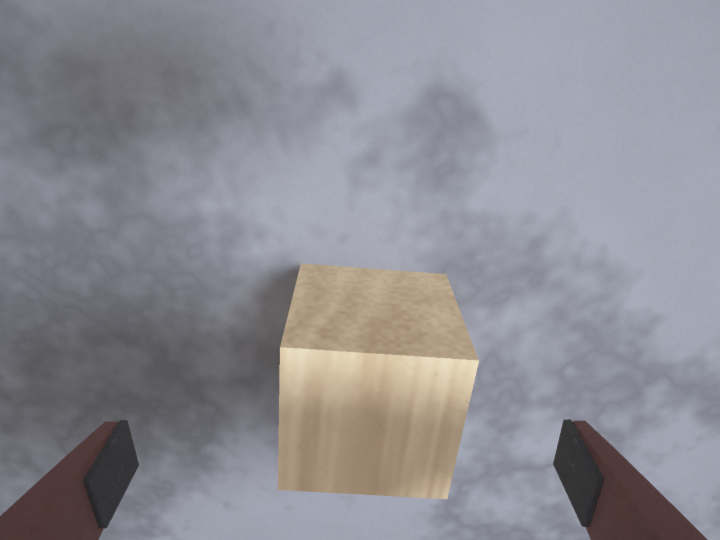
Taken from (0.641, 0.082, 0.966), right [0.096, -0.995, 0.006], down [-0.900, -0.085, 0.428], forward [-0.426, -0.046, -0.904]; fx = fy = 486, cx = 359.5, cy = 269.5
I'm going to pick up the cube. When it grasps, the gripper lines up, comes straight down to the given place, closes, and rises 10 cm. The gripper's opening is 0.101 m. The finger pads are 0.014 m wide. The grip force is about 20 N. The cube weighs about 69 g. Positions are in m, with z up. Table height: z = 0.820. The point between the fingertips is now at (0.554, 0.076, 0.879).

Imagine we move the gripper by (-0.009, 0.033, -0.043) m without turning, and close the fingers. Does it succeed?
No

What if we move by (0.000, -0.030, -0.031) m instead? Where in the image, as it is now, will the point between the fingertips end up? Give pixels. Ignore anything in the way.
(447, 371)

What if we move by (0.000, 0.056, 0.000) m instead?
(106, 425)

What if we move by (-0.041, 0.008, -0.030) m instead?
(314, 464)

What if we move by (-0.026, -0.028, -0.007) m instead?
(441, 500)
